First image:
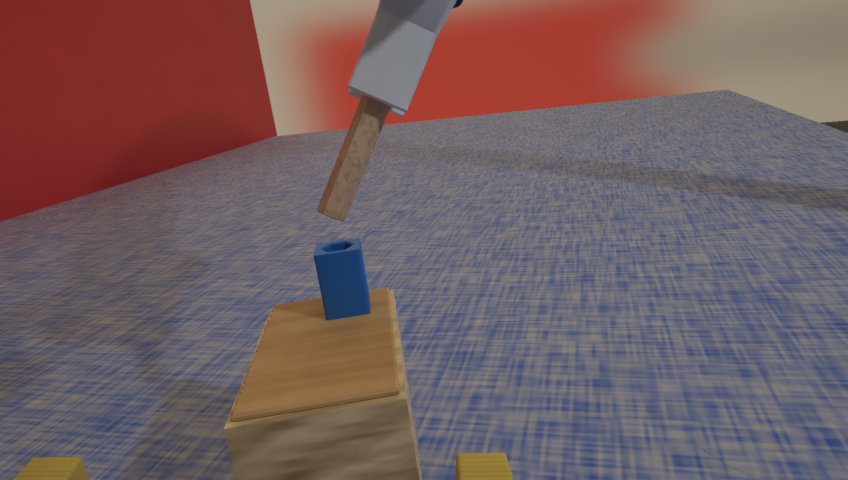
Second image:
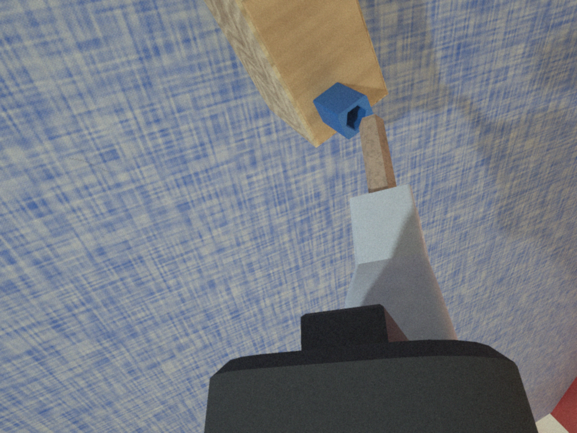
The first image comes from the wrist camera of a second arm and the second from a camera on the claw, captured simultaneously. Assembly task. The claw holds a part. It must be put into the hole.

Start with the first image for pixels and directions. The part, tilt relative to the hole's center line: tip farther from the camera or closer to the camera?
Closer

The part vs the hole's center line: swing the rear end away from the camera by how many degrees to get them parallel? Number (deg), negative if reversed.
-8

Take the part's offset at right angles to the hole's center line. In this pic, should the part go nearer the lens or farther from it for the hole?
Farther

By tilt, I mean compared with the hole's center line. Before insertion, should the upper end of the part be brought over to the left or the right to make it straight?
left

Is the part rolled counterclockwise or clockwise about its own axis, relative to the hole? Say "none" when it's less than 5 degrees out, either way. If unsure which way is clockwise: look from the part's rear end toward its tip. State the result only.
none
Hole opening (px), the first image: (337, 246)
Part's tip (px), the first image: (330, 216)
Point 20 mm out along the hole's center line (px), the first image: (326, 189)
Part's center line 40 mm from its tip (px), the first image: (375, 103)
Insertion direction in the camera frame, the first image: [0.13, 0.95, 0.29]
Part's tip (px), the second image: (370, 122)
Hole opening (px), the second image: (356, 117)
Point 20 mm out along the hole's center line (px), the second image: (384, 133)
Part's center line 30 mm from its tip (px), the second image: (381, 182)
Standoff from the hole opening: 11.1 mm
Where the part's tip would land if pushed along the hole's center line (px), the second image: (356, 114)
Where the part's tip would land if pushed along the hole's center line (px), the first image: (336, 248)
